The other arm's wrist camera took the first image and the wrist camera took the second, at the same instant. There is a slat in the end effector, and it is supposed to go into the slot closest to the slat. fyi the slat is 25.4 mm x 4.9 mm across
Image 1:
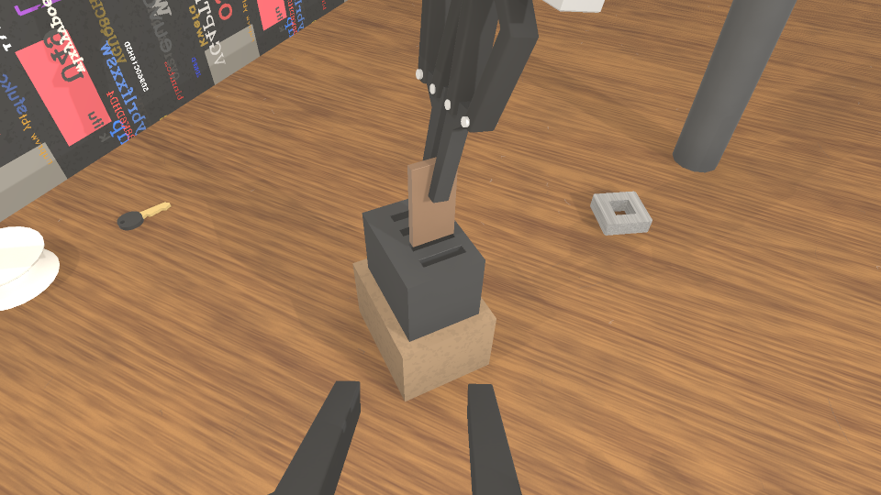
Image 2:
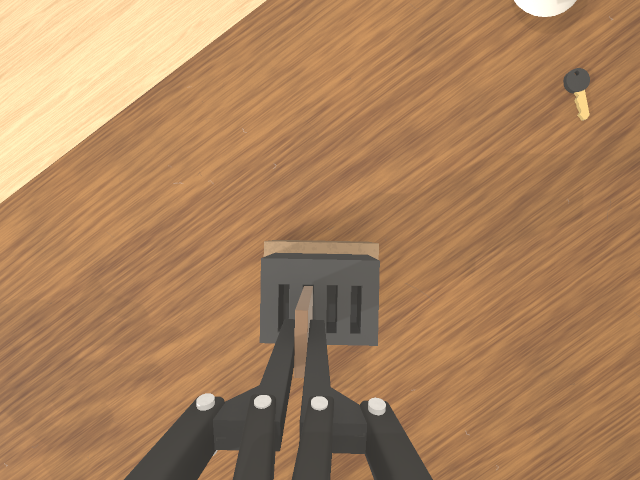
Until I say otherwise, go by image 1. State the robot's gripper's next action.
It's lined up and straight, so guide it straight in.
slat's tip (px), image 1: [431, 237]
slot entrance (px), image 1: [432, 240]
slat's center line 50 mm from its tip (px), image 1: [433, 166]
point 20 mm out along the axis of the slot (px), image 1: [432, 214]
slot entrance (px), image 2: [307, 308]
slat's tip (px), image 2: [308, 309]
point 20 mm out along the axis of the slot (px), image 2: [305, 318]
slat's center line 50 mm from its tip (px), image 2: [301, 341]
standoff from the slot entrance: 2.1 mm
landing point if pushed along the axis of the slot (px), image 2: [308, 308]
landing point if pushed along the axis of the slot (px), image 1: [431, 240]
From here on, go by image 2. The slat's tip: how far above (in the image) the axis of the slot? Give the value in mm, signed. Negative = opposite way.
0.1
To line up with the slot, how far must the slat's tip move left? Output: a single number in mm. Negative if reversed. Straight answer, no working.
0.3
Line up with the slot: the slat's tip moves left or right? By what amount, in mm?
left, 0.3 mm
